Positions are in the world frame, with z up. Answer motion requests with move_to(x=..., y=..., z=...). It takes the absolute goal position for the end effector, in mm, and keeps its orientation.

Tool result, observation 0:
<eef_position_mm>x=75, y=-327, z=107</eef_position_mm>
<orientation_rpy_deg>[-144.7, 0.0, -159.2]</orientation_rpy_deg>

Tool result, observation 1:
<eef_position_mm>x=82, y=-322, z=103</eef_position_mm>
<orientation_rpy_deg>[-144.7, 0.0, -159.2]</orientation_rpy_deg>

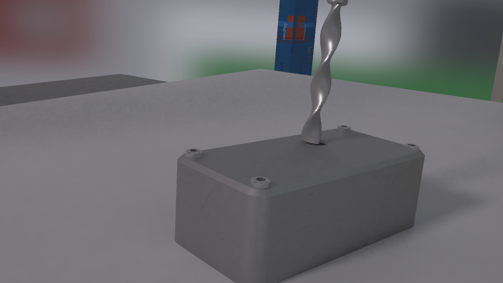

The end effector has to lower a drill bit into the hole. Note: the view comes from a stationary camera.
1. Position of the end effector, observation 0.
x=75, y=-327, z=107
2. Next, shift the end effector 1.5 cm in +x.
move_to(x=97, y=-322, z=103)
